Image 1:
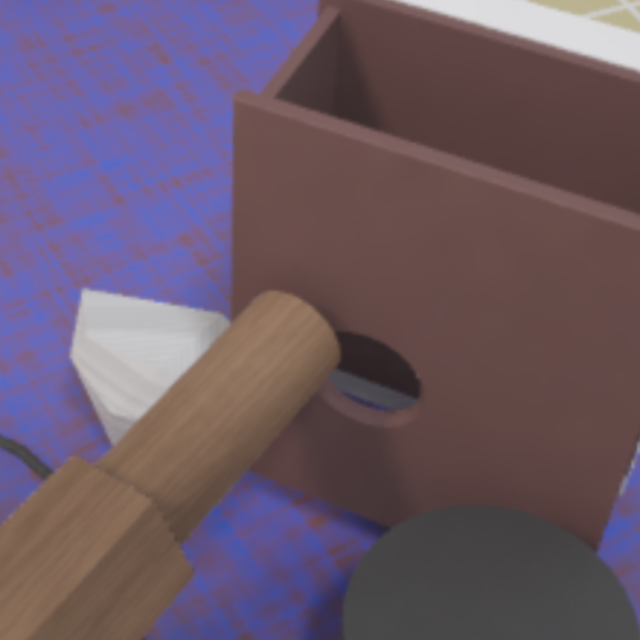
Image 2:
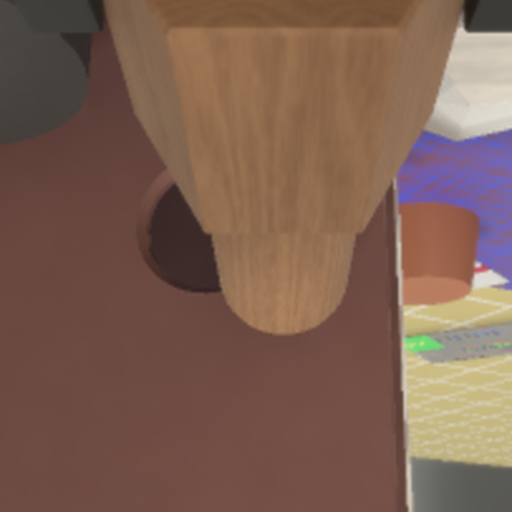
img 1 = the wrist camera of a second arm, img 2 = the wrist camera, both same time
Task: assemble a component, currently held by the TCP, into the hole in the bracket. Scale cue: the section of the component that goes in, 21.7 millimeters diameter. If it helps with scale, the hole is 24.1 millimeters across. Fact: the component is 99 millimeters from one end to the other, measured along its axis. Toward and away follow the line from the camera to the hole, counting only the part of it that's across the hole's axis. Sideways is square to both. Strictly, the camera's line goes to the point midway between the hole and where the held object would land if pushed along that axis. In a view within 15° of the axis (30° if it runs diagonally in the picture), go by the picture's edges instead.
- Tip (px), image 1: [294, 334]
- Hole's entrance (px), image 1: [364, 380]
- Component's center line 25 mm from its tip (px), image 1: [223, 412]
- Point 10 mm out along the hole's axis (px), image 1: [345, 413]
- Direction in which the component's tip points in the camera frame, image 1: [0.56, -0.60, 0.57]
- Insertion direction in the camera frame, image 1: [0.42, -0.66, 0.62]
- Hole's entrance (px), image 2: [209, 220]
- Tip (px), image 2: [283, 272]
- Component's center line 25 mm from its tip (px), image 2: [283, 216]
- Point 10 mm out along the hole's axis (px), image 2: [196, 199]
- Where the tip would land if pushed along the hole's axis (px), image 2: [288, 281]
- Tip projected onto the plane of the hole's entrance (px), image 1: [304, 318]
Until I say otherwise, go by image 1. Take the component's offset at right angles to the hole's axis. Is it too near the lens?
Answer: Yes
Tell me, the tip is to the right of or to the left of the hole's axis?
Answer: Left
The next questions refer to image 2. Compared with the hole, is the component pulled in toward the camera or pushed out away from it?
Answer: Pulled in
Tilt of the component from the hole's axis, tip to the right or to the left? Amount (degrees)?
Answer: Left, 8°
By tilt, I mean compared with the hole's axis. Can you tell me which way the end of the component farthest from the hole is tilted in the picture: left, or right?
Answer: Right
